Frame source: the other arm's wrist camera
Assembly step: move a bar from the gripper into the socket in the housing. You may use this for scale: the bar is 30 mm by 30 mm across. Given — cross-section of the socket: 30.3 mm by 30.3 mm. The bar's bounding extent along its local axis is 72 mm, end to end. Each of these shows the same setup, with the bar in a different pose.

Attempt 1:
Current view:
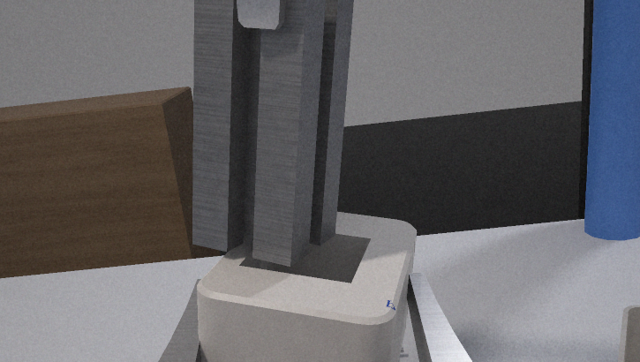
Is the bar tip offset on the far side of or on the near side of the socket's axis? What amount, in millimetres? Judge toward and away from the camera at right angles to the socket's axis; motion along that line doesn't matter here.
far side, 4 mm

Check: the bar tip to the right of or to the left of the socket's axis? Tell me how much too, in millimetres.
left, 12 mm
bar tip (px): (266, 239)
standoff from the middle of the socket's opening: 2 mm

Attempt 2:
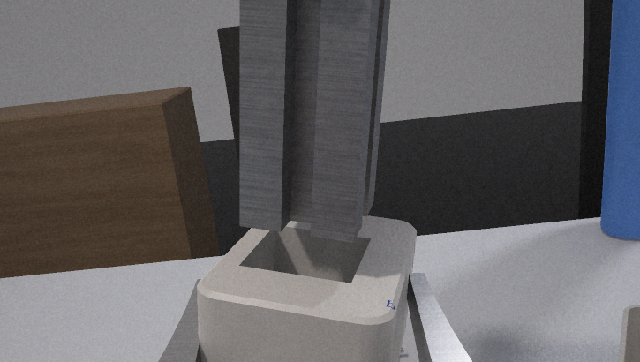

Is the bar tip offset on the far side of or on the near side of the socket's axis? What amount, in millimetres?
0 mm

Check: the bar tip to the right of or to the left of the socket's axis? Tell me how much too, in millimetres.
0 mm
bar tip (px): (310, 214)
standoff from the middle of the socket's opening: 11 mm

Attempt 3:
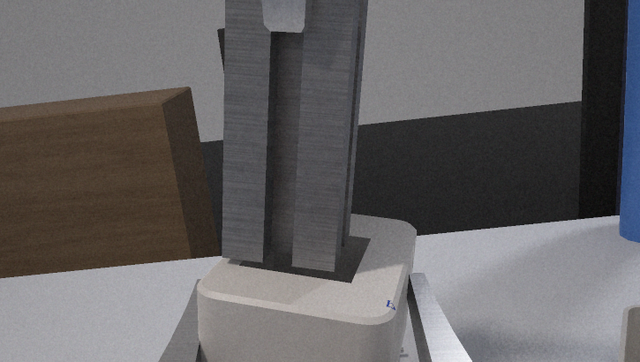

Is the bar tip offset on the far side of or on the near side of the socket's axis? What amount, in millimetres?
far side, 1 mm

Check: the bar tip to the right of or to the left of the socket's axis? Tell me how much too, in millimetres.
left, 5 mm
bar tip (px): (290, 245)
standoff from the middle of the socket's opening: 1 mm

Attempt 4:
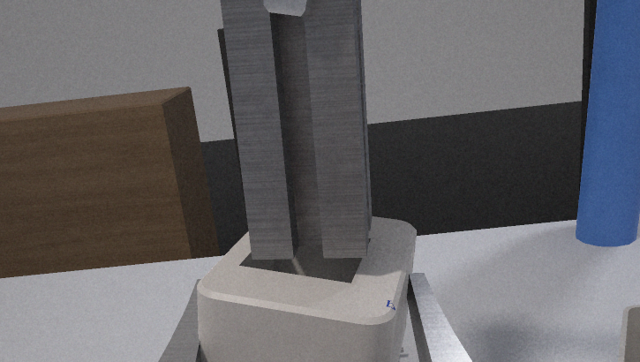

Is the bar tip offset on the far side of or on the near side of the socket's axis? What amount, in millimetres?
far side, 1 mm

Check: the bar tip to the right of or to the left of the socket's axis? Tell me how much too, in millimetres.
right, 2 mm
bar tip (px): (316, 237)
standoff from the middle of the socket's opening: 4 mm

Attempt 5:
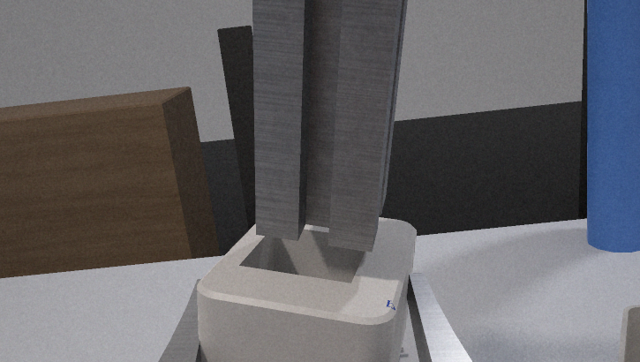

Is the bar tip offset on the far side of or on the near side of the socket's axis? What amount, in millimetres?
near side, 1 mm

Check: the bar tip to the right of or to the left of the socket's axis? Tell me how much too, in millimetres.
right, 4 mm
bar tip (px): (325, 214)
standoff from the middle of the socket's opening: 12 mm

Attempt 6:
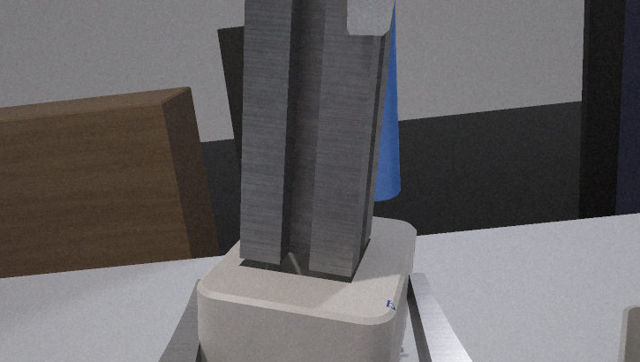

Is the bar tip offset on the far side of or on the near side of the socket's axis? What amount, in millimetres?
0 mm

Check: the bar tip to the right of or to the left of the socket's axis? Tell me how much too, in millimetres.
0 mm
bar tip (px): (309, 245)
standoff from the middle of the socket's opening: 2 mm

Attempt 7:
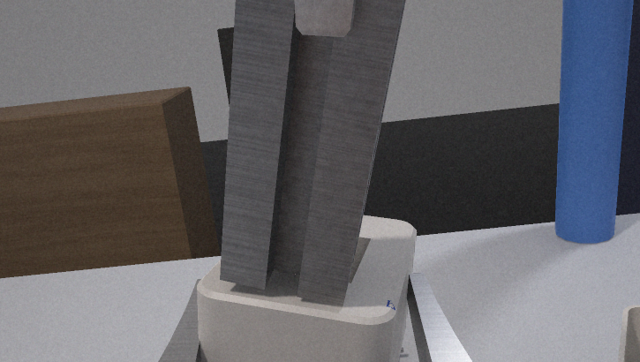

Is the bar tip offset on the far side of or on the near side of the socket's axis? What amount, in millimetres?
near side, 14 mm

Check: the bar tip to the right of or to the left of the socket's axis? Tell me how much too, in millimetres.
left, 4 mm
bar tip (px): (294, 258)
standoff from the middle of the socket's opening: 4 mm

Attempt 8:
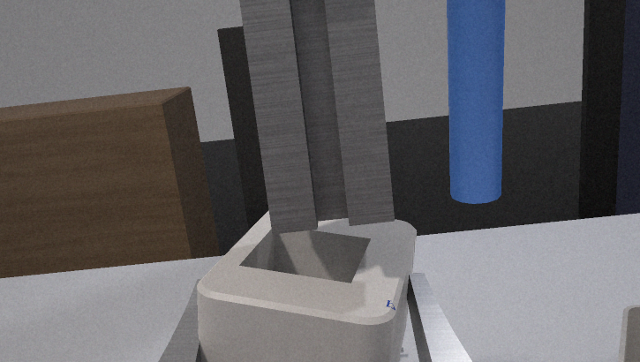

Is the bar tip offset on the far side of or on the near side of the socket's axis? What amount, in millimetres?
near side, 4 mm

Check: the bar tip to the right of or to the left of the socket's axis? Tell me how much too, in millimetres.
right, 6 mm
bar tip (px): (333, 213)
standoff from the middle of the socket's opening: 13 mm
